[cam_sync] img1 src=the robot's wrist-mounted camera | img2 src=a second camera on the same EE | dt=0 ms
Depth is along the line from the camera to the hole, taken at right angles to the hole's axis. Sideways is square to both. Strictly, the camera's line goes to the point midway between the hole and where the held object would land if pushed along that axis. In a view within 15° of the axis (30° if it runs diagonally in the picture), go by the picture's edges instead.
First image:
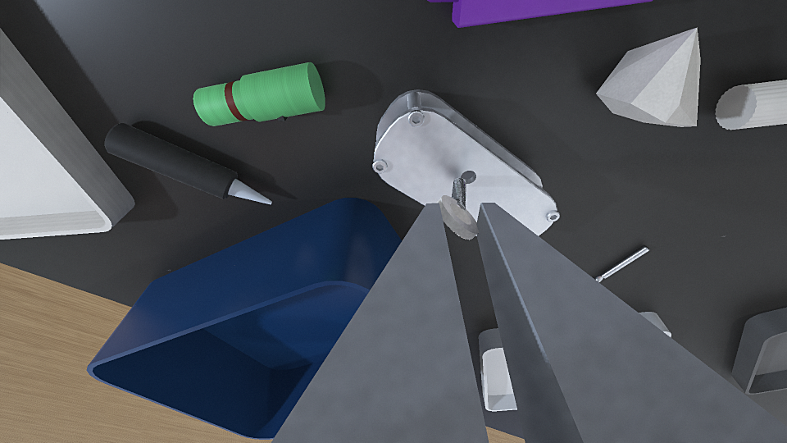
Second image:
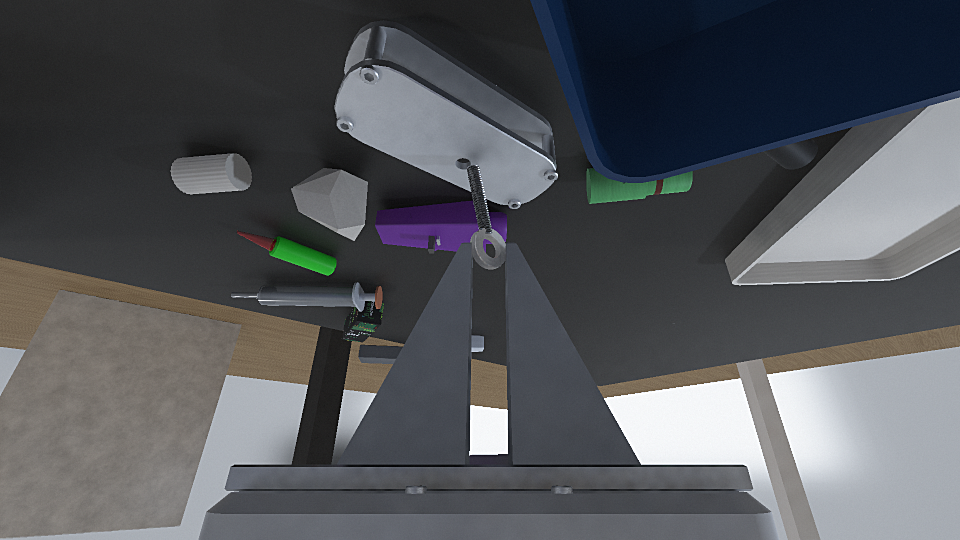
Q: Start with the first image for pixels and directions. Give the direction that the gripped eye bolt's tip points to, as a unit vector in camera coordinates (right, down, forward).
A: [0.19, -0.43, 0.88]
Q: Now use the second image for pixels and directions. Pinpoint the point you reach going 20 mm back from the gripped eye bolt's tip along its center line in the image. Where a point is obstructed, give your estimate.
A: [482, 216]
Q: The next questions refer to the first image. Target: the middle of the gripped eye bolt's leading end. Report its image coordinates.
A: [459, 183]
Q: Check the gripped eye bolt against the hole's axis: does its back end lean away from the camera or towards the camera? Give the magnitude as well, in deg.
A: 18° towards
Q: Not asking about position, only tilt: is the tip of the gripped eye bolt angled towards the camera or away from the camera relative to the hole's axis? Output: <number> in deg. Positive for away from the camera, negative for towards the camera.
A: 18
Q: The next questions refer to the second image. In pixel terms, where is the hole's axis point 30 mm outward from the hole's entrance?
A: [460, 229]
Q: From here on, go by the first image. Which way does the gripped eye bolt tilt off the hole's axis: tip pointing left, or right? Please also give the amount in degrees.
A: 5° right
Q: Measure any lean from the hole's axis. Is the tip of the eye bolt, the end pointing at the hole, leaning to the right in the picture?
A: Yes
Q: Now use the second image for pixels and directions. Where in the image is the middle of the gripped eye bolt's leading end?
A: [472, 167]
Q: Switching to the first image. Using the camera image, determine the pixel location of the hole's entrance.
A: [468, 177]
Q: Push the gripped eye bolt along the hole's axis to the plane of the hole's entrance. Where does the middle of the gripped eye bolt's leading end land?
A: [458, 179]
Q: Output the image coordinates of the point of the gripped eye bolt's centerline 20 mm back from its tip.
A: [458, 202]
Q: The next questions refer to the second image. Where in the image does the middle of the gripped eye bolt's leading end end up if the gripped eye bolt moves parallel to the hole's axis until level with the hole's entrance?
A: [472, 162]
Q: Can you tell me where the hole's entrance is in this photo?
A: [463, 163]
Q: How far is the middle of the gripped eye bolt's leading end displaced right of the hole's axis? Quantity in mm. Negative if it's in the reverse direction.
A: 3.7
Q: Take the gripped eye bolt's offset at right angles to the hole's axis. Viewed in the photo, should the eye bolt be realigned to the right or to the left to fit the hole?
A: Left
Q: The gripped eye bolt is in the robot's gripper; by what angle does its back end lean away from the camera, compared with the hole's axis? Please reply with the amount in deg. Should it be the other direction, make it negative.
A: 14
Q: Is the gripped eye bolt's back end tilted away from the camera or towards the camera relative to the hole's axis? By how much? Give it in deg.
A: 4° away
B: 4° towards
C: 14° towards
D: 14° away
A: D
